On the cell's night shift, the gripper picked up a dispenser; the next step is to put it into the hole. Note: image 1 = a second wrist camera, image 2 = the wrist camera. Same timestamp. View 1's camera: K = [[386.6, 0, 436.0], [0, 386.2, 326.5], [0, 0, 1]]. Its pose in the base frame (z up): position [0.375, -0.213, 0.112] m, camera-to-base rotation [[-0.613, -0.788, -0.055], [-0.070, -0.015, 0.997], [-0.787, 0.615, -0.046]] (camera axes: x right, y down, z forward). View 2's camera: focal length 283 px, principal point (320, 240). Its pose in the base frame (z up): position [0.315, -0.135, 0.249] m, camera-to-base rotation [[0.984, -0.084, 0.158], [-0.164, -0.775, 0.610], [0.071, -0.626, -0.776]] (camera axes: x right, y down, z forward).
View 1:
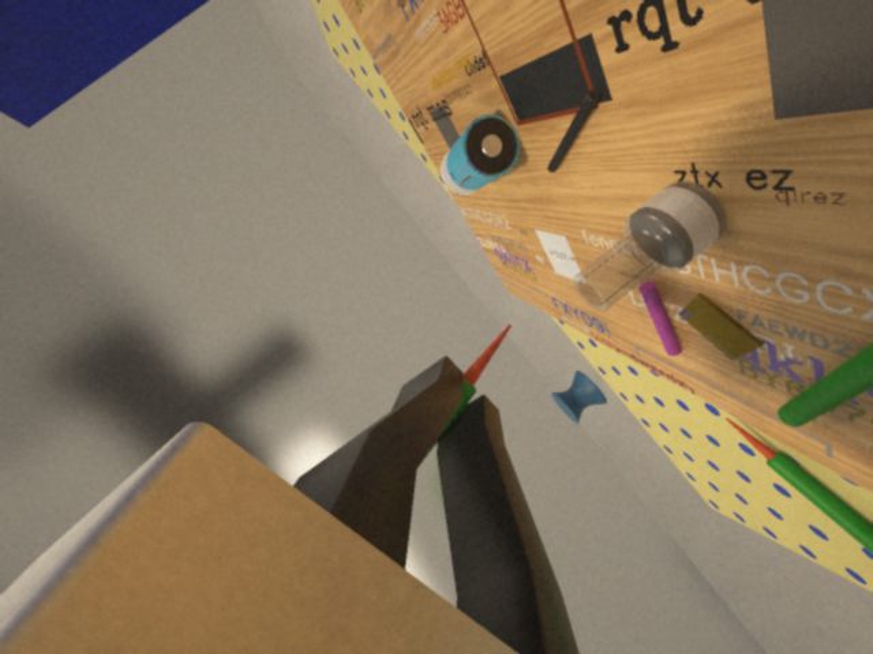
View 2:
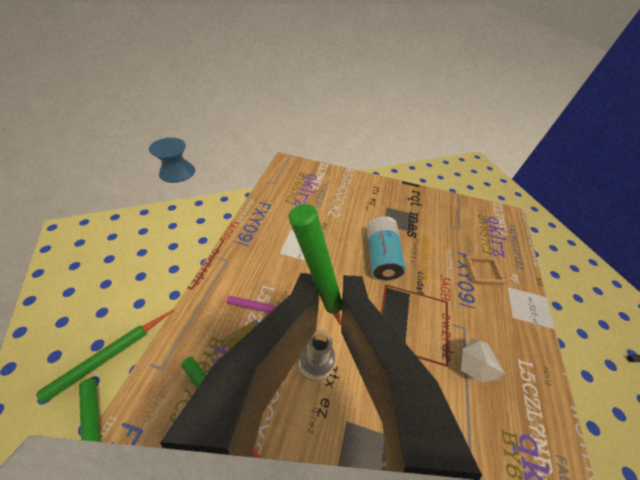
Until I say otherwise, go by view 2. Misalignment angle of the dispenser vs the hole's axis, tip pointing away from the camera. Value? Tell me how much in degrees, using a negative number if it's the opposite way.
+5.0

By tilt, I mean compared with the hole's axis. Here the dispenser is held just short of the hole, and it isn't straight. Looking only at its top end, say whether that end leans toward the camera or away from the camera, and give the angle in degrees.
Toward the camera, 5.0°

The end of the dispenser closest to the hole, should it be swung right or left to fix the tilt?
It should be swung left.
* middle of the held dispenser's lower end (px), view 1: (510, 325)
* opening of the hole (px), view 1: (589, 293)
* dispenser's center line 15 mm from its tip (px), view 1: (486, 357)
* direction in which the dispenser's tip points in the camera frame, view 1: [0.61, -0.79, 0.00]
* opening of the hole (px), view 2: (320, 341)
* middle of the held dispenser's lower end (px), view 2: (340, 324)
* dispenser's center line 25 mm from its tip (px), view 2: (334, 306)
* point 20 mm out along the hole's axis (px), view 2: (322, 331)
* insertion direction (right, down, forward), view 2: [-0.07, 0.63, 0.78]
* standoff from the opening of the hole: 31.9 mm
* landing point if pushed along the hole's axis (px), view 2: (334, 342)
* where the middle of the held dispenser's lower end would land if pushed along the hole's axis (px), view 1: (576, 273)

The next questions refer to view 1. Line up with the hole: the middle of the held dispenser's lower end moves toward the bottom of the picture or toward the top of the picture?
down

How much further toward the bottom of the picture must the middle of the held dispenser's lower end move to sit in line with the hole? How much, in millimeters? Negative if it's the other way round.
+9.2
